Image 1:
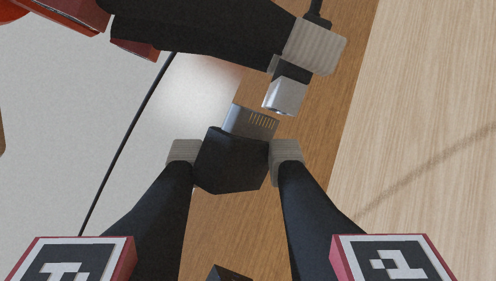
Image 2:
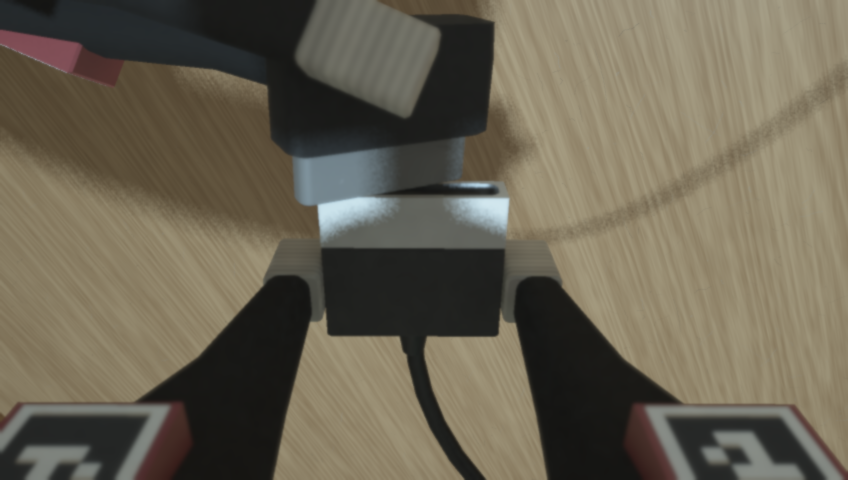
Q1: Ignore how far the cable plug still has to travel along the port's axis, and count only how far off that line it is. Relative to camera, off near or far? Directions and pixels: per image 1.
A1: Near
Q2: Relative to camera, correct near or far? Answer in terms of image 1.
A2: Far
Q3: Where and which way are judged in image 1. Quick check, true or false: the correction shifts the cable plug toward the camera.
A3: False
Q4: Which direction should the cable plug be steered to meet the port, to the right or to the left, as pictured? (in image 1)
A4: It should be steered to the right.
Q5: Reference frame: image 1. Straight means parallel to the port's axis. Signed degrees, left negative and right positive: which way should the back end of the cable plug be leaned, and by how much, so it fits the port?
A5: +2°
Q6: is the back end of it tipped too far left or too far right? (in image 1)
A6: left
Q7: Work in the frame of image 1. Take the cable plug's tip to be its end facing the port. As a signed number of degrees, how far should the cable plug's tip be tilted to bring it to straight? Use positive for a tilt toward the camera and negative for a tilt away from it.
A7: -2°
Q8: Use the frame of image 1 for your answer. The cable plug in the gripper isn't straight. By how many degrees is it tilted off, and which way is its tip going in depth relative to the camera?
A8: 2°, tip toward the camera
